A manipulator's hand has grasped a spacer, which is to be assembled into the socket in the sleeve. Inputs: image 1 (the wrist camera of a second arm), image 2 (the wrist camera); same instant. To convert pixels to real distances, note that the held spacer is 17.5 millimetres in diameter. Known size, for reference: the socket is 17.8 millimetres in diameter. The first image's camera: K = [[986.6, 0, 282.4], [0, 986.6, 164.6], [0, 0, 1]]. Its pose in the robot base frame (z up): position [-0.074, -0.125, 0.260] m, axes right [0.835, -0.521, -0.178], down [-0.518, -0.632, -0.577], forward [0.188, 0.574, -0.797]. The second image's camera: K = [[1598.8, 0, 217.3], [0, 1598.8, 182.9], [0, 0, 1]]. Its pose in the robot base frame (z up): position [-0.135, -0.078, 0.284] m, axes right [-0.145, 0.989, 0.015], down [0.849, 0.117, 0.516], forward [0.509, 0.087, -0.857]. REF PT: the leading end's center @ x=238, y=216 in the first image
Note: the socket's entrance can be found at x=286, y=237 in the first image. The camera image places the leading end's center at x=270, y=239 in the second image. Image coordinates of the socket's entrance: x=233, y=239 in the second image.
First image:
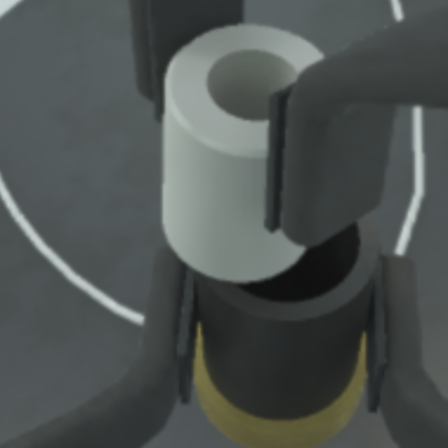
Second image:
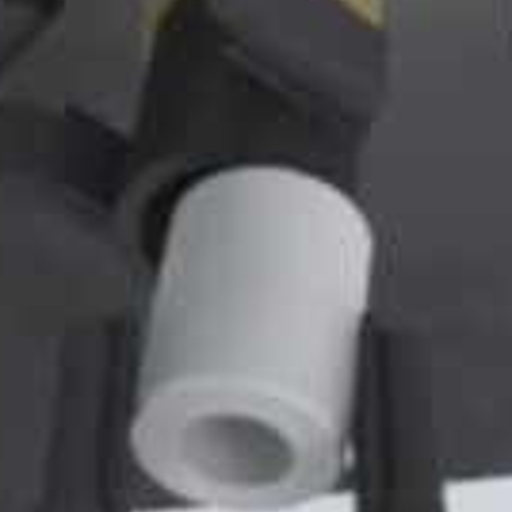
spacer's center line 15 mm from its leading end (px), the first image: x=248, y=134
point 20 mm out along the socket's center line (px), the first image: x=292, y=132
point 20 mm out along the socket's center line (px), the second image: x=212, y=404
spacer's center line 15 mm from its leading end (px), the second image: x=248, y=372
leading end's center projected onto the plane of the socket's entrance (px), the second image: x=274, y=206
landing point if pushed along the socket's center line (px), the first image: x=238, y=237

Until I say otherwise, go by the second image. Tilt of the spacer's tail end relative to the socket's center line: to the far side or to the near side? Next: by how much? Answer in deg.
4° to the far side

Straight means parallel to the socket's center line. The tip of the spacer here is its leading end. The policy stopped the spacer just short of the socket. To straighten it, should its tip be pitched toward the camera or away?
Its tip should be pitched away from the camera.

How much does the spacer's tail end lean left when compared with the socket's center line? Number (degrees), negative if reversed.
2

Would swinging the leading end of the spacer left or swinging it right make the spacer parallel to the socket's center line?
left

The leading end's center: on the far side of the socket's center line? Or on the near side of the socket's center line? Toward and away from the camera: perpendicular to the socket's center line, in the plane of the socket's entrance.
near side

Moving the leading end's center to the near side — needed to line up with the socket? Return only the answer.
no

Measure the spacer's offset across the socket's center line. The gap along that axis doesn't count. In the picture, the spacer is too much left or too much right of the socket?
Too much right

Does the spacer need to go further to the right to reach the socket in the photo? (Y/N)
N

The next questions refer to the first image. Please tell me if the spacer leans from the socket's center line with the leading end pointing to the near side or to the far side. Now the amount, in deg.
0°
